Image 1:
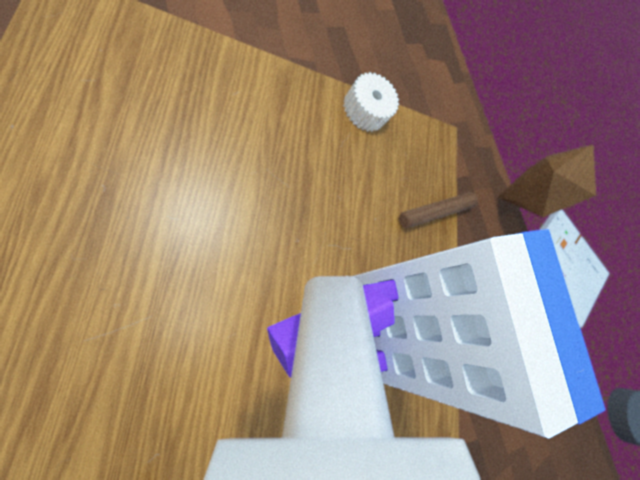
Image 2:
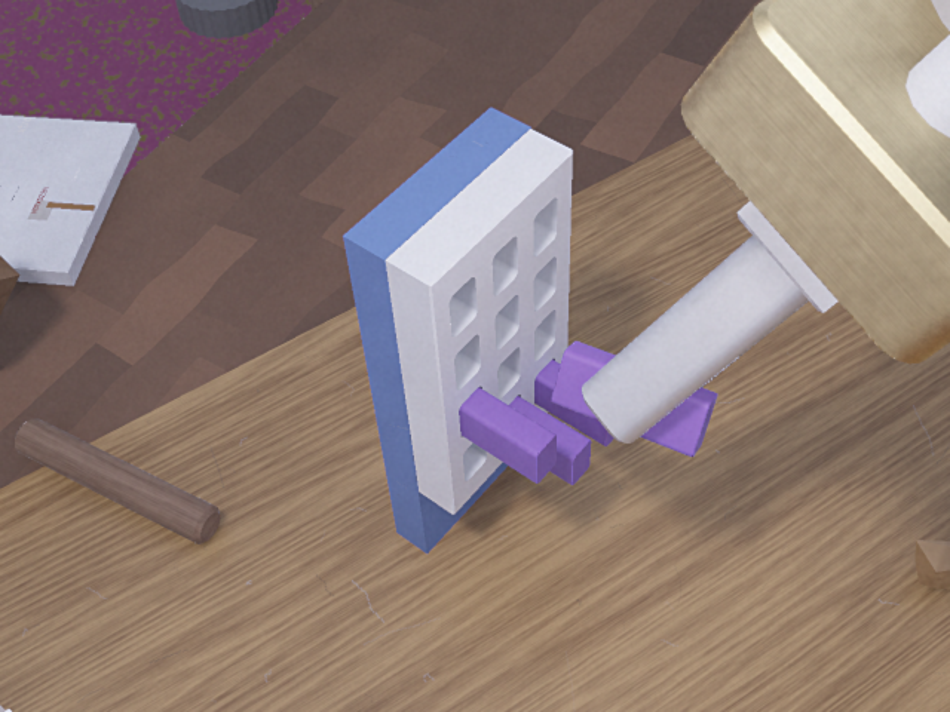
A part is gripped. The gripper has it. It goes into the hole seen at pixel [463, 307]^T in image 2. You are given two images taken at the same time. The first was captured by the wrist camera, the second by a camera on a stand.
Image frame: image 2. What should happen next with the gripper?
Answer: Tilt the part's tail end 9° down in the image and 7° towards the camera, pivoting on its tip. Turn it 31° counterclockwise, as seen from its tail end. Move the part 1.2 mm up in the image and 6.7 mm towards the camera. Then slide it straight in.
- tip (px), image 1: (379, 303)
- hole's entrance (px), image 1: (457, 280)
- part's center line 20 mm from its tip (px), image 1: (327, 328)
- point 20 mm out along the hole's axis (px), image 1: (411, 289)
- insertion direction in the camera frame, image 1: [0.91, -0.10, 0.40]
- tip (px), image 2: (563, 371)
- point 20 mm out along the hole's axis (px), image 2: (527, 345)
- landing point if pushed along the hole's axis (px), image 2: (471, 317)
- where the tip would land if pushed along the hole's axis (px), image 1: (446, 289)
